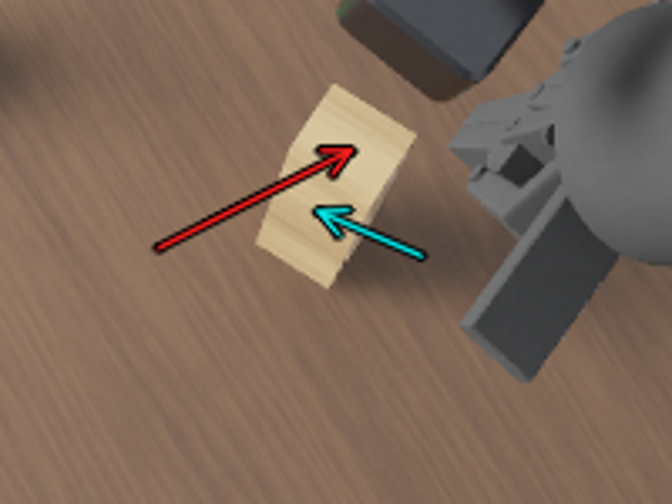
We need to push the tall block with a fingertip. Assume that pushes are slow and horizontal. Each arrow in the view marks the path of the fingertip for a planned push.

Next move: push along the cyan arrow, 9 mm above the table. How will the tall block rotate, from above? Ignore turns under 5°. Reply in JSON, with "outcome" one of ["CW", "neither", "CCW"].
{"outcome": "CCW"}

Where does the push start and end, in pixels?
From [422, 256] to [319, 211]
